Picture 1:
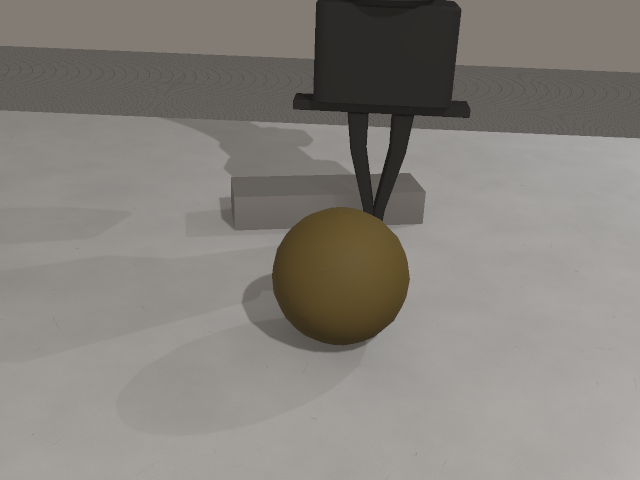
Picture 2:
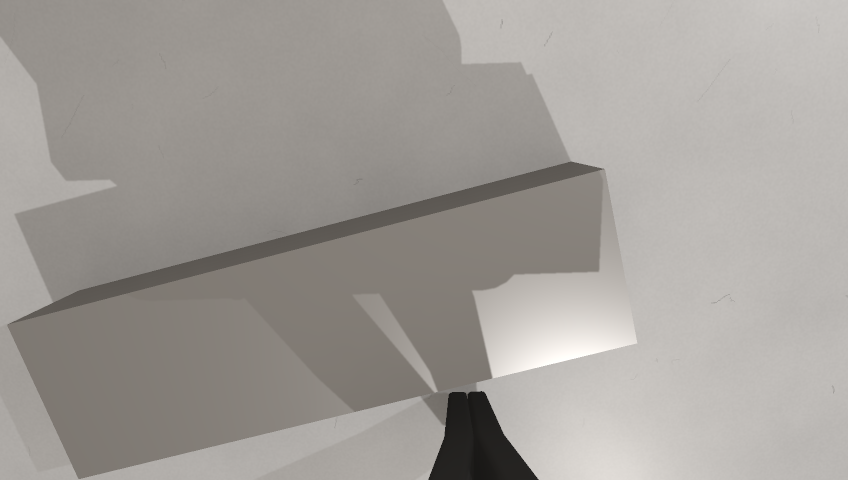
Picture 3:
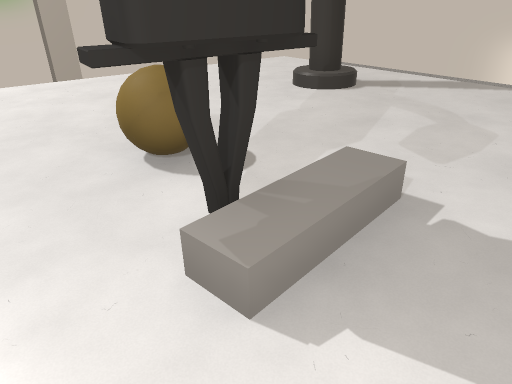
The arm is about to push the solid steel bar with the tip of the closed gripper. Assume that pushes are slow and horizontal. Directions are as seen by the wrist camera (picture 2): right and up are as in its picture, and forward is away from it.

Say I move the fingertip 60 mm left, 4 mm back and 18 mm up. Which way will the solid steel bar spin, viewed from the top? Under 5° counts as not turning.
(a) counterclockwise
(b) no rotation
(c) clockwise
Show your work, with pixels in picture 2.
The push goes from (467, 419) to (235, 356).
In picture 2, it goes mostly left.
The center of mass is at (333, 314). Projected to the push's height, it's at (338, 304).
The push's line passes below the center of mass.
Pushing left, below the center of mass, turns it clockwise.
Answer: c
